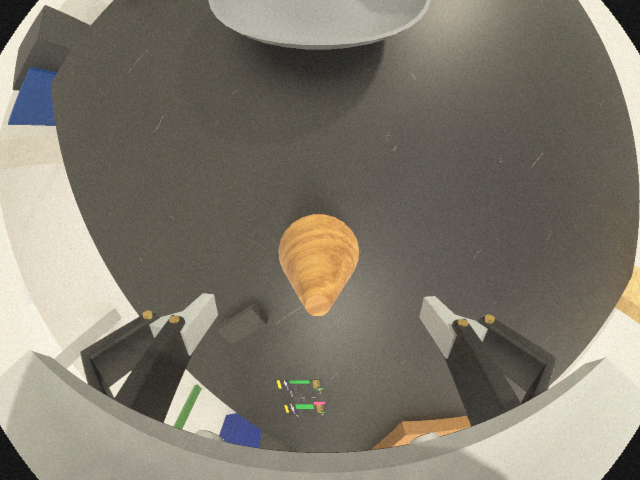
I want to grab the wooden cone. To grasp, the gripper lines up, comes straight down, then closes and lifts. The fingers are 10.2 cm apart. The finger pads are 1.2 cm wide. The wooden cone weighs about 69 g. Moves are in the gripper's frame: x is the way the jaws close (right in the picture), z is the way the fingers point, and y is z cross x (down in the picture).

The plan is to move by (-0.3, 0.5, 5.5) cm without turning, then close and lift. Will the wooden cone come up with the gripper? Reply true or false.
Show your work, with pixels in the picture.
Open fingertips: (243, 271) and (386, 273)
Their height above the table: 3.3 cm
Way in: clear.
The fingers overlap it by 4.7 cm from their tips.
Width at the pads: 4.3 cm
Once gripped, the pads press on it about 20° from head-on.
Weight: about 69 g
Center of mass: (318, 265), 0.2 cm horizontally from the middle of where it's gripped
The pads can hold that.
Answer: true

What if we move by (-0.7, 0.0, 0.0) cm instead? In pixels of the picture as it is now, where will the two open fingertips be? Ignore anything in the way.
(203, 303) and (408, 308)

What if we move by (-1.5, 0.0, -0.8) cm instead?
(182, 310) and (397, 319)

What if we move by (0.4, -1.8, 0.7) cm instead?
(223, 266) and (429, 268)

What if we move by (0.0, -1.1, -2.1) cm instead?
(192, 308) and (445, 311)

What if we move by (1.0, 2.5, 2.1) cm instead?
(251, 323) and (415, 323)

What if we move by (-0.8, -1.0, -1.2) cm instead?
(186, 296) and (419, 302)

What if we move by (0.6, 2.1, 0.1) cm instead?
(233, 338) and (421, 338)

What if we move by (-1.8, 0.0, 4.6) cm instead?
(219, 268) and (369, 272)
